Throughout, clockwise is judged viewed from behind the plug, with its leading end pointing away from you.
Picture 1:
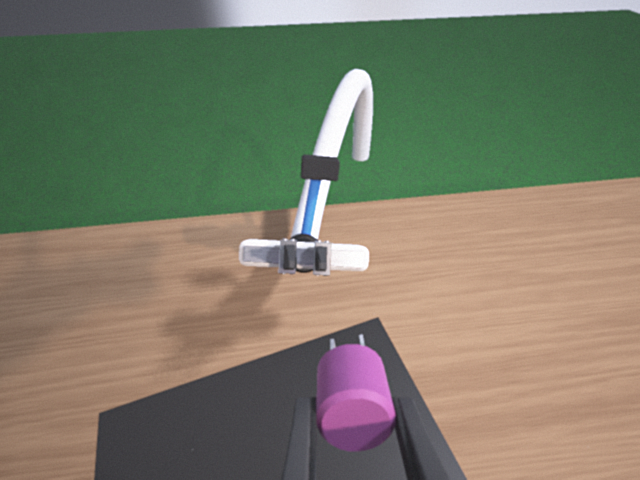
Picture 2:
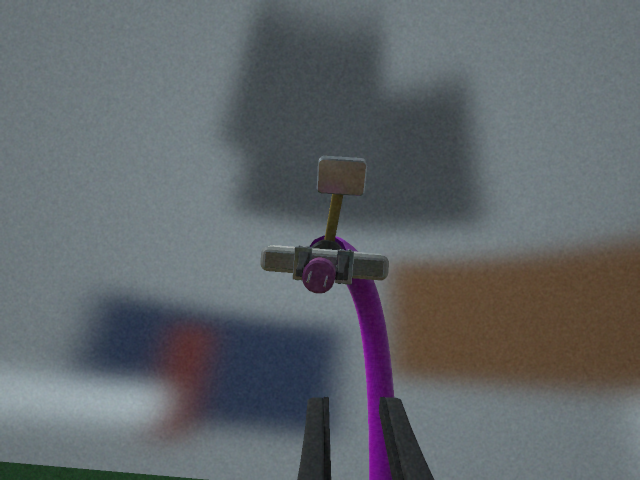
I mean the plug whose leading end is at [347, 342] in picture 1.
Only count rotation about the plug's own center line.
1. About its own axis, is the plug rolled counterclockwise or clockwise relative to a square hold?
Counterclockwise
